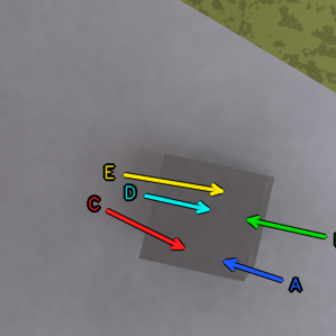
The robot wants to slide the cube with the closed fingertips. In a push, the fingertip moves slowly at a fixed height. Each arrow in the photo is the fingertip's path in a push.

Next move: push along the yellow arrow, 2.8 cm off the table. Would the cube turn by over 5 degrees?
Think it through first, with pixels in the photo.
The push goes from (125, 174) to (221, 191).
In the photo, it goes mostly right.
The center of mass is at (213, 214).
The push's line passes above the center of mass.
Pushing right, above the center of mass, turns it clockwise.
Answer: Yes
